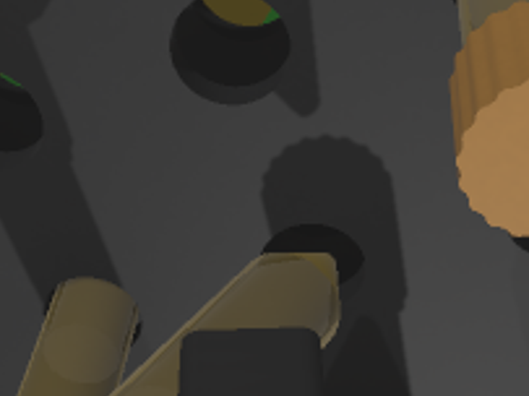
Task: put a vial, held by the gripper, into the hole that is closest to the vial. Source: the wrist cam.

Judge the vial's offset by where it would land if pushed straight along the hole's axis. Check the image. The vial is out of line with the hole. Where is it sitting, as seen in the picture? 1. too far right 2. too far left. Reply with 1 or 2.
1
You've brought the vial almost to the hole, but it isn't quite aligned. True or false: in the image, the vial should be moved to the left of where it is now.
True
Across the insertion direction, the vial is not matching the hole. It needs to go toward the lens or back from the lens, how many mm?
Back from the lens, 8.6 mm.
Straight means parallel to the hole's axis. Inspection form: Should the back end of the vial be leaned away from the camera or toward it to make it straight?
The back end should be leaned 10° away from the camera.
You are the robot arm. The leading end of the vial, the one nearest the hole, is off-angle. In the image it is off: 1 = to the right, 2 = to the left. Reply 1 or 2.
1
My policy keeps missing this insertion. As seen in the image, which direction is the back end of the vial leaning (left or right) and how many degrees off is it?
Left, 19 degrees
